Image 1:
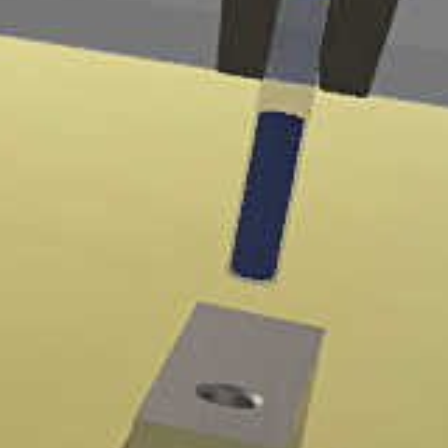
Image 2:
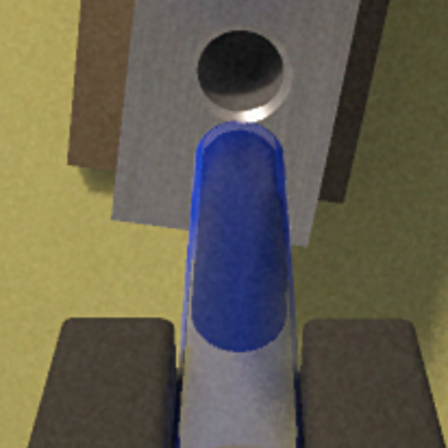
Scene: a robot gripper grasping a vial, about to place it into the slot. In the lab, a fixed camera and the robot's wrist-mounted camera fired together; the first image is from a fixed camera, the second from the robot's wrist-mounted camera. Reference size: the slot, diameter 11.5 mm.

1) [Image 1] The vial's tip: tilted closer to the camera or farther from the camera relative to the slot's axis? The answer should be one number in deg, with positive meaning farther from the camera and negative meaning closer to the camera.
0
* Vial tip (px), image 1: (251, 278)
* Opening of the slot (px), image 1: (228, 395)
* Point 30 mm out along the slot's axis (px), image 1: (256, 248)
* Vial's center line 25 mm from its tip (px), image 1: (275, 151)
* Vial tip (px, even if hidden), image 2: (239, 158)
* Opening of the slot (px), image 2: (240, 75)
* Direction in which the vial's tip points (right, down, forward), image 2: [-0.03, -0.53, 0.85]
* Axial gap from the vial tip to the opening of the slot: 24.1 mm
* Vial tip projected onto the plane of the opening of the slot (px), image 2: (240, 77)
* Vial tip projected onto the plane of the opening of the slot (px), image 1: (228, 396)
